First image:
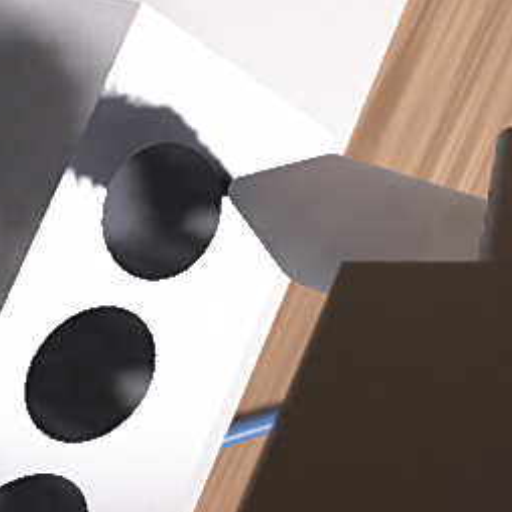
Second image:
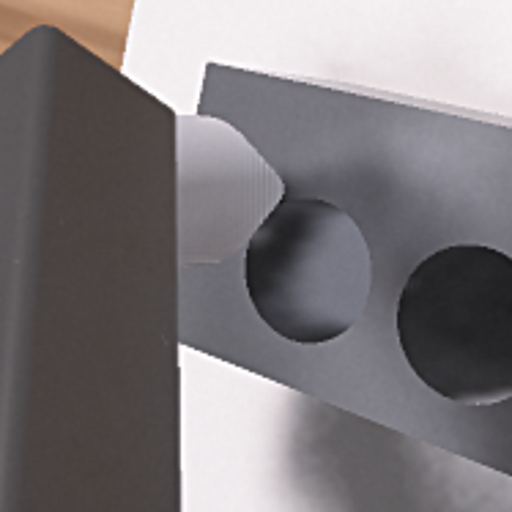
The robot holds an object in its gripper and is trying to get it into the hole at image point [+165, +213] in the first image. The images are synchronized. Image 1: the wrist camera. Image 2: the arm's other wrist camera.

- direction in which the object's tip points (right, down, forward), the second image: [0.62, -0.01, 0.78]
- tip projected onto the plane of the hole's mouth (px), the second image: (274, 189)
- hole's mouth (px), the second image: (305, 270)
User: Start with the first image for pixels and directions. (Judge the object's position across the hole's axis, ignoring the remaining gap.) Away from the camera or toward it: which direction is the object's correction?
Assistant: Toward the camera.
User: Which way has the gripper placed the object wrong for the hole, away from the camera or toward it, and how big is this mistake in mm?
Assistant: Away from the camera, 8.9 mm.
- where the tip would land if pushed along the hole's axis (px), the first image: (233, 188)
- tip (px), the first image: (240, 190)
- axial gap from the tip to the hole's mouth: 1.3 mm
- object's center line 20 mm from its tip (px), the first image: (354, 231)
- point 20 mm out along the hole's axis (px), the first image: (284, 253)
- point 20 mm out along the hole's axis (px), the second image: (207, 277)
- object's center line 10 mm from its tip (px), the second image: (222, 190)
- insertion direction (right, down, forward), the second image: [0.65, 0.02, 0.76]
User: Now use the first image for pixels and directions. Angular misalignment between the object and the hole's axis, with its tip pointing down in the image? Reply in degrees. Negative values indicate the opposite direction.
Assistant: -2
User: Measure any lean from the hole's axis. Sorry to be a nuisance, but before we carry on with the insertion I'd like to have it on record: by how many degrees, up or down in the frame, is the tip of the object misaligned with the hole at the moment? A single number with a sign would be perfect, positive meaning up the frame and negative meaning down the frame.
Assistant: +2°
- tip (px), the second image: (268, 189)
